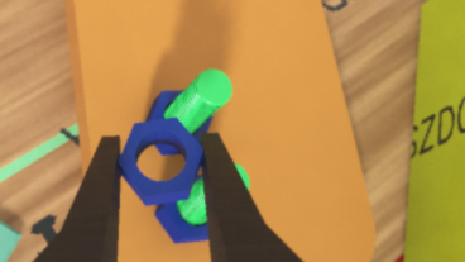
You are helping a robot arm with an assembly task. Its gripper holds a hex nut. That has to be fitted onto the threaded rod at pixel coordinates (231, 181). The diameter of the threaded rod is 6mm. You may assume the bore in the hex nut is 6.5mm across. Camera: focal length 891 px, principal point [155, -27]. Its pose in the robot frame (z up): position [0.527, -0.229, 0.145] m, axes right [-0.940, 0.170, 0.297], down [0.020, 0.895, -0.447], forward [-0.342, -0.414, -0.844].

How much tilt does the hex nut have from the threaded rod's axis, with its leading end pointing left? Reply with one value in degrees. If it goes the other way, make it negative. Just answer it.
-18
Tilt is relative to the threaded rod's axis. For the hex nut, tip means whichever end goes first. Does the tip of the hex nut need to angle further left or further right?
Further left
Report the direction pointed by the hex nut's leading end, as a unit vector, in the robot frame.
[-0.30, 0.07, -0.95]
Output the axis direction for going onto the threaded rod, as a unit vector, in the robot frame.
[0.00, 0.00, -1.00]
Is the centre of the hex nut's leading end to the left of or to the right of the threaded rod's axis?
Left
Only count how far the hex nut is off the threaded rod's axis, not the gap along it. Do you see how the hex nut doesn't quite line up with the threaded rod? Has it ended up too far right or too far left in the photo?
It's ended up too far left.
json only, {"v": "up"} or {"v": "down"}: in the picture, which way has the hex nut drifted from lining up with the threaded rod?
{"v": "down"}
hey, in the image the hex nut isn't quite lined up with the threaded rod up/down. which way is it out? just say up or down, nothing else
down
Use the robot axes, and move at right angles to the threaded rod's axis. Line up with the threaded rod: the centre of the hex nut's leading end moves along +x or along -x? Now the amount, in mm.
-x, 13.1 mm
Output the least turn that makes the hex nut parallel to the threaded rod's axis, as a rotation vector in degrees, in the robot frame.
[-4, -18, 0]
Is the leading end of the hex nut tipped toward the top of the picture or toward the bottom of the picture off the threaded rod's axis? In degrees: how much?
Down, 1°
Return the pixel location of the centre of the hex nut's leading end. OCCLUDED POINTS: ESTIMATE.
[161, 167]
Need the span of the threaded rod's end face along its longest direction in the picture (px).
41 px
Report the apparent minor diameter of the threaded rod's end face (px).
36 px
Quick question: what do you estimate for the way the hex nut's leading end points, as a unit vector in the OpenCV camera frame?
[0.02, 0.48, 0.88]
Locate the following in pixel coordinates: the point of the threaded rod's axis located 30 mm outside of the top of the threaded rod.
[327, 116]
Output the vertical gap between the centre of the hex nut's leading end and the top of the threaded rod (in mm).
7.8 mm
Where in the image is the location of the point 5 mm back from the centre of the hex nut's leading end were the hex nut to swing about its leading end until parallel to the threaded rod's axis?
[173, 157]
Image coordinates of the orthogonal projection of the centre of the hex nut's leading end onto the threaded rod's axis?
[252, 166]
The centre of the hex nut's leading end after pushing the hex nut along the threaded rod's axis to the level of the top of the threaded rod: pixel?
[144, 182]
